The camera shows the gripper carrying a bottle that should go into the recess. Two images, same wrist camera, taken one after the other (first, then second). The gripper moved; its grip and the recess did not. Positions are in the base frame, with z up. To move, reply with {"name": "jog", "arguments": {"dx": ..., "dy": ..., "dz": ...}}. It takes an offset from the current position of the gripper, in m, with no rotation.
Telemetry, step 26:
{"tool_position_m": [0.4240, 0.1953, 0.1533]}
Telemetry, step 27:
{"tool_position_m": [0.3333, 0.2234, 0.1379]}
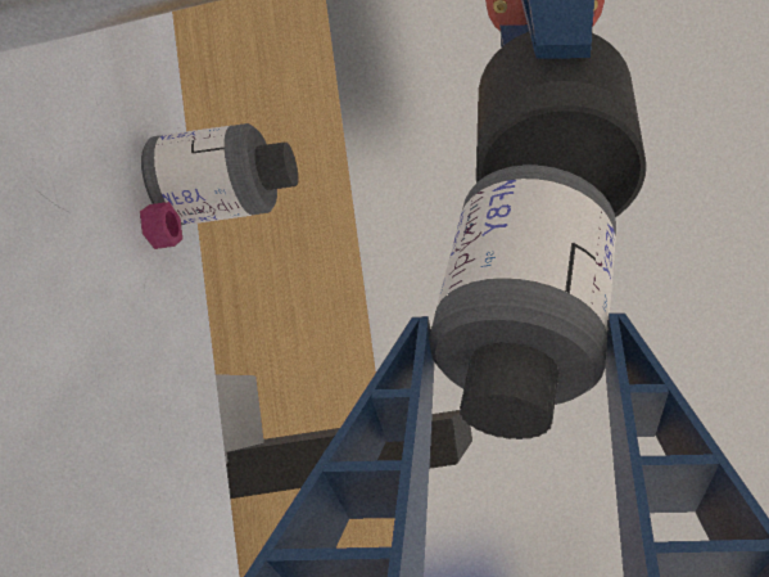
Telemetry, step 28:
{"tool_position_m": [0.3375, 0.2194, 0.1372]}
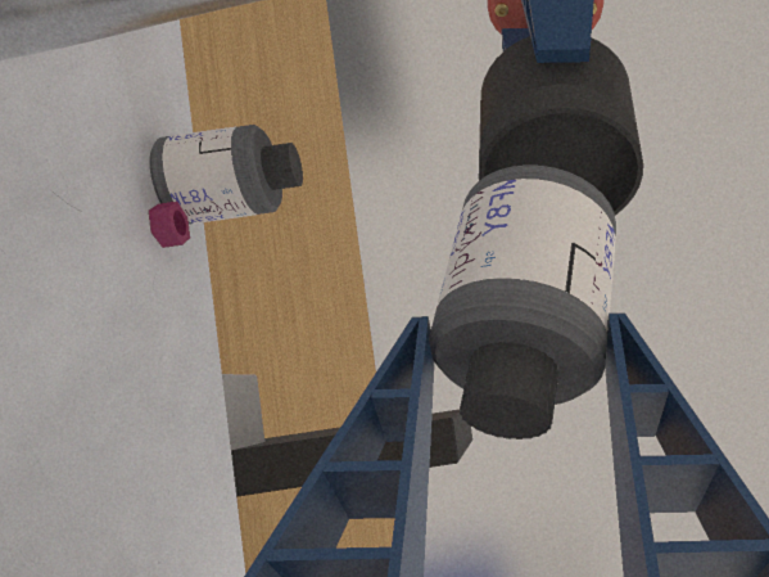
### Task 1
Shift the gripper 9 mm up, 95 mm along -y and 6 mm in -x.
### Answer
{"name": "jog", "arguments": {"dx": -0.0060, "dy": -0.0950, "dz": 0.0090}}
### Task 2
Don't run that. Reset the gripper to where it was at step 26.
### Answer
{"name": "jog", "arguments": {"dx": 0.0865, "dy": -0.0241, "dz": 0.0161}}
